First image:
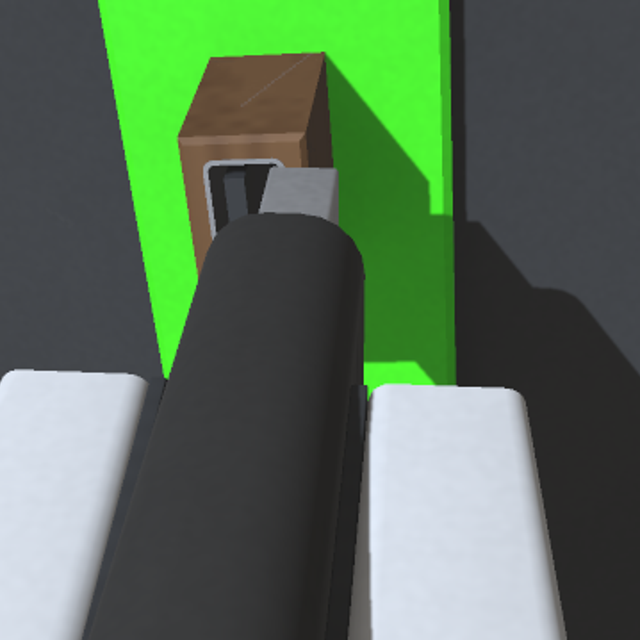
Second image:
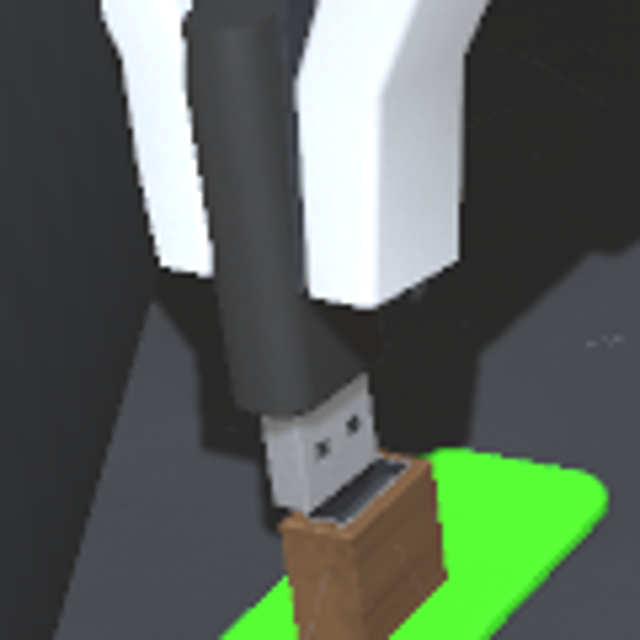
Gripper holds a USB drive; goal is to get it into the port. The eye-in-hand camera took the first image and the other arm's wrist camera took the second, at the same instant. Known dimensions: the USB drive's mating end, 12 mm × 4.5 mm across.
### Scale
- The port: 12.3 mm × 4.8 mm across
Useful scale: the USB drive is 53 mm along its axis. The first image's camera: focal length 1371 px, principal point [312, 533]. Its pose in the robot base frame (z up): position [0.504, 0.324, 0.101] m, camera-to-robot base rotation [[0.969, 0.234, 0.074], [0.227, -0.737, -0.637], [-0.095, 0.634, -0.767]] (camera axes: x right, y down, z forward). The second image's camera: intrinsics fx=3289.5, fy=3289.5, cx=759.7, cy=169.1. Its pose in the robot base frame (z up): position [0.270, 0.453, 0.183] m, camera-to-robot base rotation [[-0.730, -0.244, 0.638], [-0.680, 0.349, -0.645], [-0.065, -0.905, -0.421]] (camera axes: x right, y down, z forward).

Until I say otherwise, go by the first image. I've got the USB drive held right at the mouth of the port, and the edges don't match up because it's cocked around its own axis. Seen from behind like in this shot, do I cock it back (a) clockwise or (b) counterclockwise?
b
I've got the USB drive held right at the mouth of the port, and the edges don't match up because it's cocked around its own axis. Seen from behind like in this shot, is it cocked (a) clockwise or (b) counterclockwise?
a
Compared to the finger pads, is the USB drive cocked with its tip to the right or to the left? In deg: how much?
0.0°
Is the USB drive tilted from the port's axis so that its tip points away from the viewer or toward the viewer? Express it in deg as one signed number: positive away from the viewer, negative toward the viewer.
0.2
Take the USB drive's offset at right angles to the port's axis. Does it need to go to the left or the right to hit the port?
left
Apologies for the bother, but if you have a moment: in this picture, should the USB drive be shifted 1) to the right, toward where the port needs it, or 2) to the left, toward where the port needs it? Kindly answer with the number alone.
2
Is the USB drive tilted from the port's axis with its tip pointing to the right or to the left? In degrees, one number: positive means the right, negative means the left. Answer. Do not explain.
-0.5
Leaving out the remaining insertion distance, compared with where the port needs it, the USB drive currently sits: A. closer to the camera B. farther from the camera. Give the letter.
A
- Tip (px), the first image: [305, 249]
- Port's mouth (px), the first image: [253, 249]
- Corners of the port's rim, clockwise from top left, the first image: [207, 165], [279, 162], [296, 327], [229, 328]
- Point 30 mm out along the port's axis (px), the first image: [178, 528]
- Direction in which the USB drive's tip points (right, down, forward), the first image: [0.09, -0.63, 0.77]
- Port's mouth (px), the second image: [357, 489]
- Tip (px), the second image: [327, 482]
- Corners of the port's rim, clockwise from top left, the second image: [304, 515], [368, 456], [408, 464], [345, 523]
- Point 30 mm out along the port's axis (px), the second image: [321, 222]
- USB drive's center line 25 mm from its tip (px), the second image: [294, 261]
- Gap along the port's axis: 0.2 mm
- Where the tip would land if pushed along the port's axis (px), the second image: [327, 483]
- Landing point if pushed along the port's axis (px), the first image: [305, 248]
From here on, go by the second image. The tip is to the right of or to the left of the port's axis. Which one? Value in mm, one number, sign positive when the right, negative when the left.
-2.9
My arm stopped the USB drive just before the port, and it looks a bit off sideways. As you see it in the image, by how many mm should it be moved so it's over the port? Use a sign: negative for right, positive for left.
-2.9 mm
